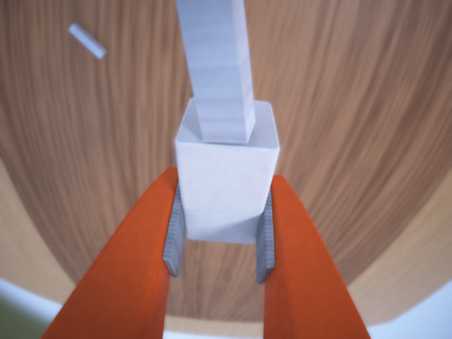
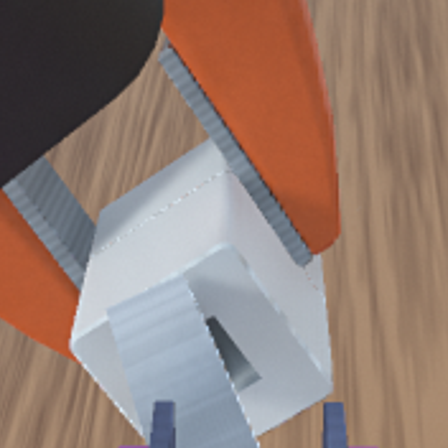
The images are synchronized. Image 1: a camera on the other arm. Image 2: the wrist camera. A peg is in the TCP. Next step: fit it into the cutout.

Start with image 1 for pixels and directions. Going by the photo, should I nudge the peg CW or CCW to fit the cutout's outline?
Nudge it 12.4° CCW.
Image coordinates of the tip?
(230, 131)
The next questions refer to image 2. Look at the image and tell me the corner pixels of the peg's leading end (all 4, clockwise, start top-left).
(105, 308), (182, 273), (214, 343), (140, 377)
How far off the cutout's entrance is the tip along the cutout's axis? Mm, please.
1.1 mm
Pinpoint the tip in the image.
(161, 326)
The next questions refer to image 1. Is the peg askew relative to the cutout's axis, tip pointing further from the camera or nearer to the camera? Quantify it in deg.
nearer, 4.9°
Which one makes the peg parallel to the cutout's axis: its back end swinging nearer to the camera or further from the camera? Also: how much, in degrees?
nearer, 4.9°
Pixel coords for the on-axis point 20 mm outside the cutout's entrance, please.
(236, 24)
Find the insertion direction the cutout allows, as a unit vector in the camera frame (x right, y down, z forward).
[-0.06, 0.73, 0.68]
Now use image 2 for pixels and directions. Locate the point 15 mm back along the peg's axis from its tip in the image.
(186, 394)
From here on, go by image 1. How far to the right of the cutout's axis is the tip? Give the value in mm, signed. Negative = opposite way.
0.4
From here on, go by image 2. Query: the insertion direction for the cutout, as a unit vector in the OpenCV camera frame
[-0.03, -0.56, 0.82]
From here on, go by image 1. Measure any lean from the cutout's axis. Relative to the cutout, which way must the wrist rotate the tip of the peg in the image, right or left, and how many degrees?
Left, 10.8 degrees
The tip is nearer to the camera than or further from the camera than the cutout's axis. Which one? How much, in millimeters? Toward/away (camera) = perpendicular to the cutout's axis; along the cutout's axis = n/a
nearer, 6.5 mm
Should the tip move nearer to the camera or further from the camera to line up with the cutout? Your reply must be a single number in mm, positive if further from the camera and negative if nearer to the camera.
6.5
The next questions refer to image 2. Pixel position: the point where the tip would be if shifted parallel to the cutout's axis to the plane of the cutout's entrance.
(161, 321)
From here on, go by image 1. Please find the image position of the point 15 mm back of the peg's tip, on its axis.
(219, 52)
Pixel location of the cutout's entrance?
(229, 118)
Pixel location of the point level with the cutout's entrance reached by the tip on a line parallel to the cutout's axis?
(230, 136)
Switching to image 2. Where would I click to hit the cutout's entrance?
(203, 368)
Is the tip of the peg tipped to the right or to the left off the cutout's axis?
left
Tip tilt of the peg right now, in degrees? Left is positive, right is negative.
+11.4°
